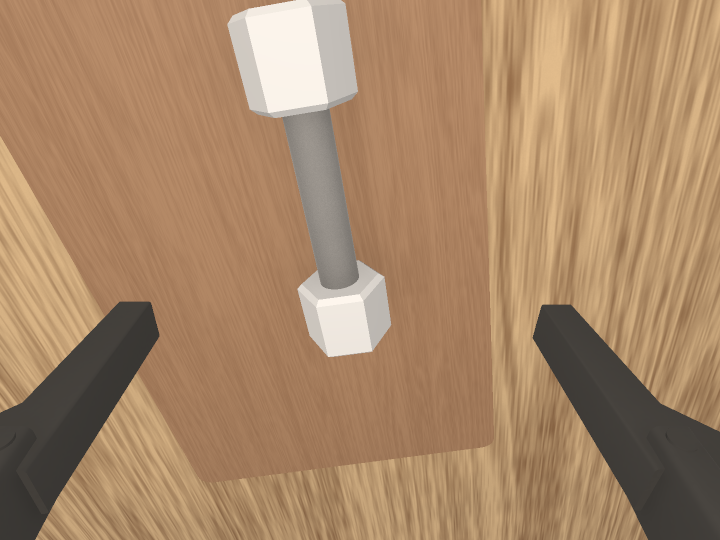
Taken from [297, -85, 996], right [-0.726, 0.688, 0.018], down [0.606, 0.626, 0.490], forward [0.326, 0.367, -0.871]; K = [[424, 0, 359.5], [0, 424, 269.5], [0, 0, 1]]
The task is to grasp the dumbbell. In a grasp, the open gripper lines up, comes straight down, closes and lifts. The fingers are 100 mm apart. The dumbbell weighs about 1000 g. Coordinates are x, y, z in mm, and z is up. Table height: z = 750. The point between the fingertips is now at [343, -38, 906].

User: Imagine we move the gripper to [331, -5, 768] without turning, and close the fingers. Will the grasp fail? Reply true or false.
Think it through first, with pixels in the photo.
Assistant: Open fingertips: [317, 195] and [493, 198]
Their height above the table: 18 mm
Way in: a finger hits the dumbbell at [314, 196].
Answer: true
